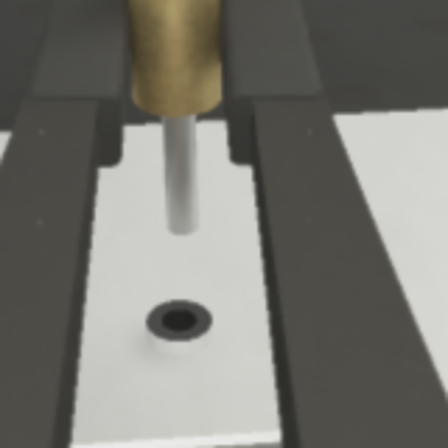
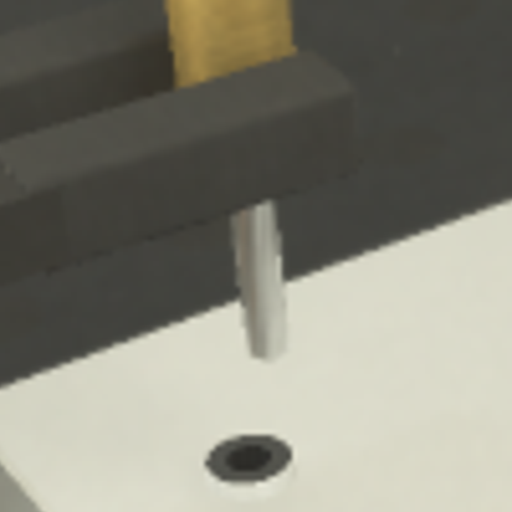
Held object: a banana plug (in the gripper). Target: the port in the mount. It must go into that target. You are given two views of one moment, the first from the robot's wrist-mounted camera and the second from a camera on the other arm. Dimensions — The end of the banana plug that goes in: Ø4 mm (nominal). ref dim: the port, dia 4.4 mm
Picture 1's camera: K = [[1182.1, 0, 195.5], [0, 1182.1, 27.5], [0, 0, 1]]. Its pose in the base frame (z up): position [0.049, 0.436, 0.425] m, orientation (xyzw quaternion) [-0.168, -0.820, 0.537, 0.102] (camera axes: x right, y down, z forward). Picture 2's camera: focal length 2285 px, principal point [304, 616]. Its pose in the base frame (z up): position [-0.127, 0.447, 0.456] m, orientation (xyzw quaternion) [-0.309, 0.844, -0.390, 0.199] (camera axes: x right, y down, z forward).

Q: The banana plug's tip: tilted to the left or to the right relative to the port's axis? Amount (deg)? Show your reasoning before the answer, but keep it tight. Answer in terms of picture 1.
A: Tip at [183, 230]
20 mm back along its center line: [177, 80]
If it were straight, that would be at [179, 81]
The difference has a component of 2.7 px to the left
At about 8.79 px/mm, that's 2.7 / 8.79 = 0.3 mm
Its tail end leans asin(0.3 / 20) = 1° that way, so its tip points to the right
Answer: 1 degree right

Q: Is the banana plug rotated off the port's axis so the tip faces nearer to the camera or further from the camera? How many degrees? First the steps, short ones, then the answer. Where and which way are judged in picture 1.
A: If it were straight, the banana plug would be seen about 57° from end-on
It's seen about 57° from end-on
Its tail end leans 57 - 57 = 0°
Answer: 0 degrees

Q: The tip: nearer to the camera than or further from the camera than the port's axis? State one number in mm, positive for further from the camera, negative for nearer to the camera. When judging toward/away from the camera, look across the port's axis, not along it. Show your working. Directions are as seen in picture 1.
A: Picture 1: tip at [183, 230], port at [179, 320]
Picture 2: tip at [269, 353], port at [248, 458]
Let g be the gap along the axis, d the offset away from picture 1's camera, and s the offset to the right in picture 1
s ≈ 0.7 mm
In picture 1 it looks 10.5 mm out along the axis: 0.79 g + 0.61 d = 10.5
In picture 2 it looks 3.2 mm across the axis (right is positive): 0.94 d + 0.35 s = 3.2
Solving: g = 10.9 mm, d = 3.1 mm
Answer: 3.1

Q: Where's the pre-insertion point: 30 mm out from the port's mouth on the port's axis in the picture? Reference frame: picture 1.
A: [174, 101]

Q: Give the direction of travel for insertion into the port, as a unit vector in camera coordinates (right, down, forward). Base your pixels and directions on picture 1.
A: [0.01, 0.92, 0.40]

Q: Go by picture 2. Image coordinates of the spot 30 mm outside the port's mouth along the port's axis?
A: [210, 173]

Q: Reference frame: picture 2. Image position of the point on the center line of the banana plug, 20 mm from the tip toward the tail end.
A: [245, 154]

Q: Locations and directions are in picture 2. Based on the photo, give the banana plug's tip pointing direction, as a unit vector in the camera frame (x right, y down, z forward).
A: [0.09, 0.79, 0.60]

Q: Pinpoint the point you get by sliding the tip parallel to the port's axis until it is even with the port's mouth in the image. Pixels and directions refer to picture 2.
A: [281, 451]

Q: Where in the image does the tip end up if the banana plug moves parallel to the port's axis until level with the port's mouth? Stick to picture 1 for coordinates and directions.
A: [184, 304]
